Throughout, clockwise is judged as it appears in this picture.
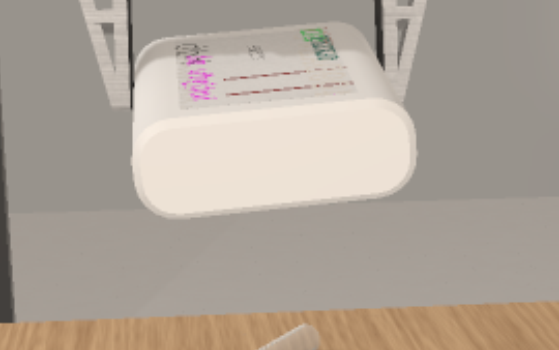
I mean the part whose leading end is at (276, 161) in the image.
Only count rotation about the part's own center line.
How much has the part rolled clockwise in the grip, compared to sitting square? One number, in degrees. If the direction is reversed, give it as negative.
-5
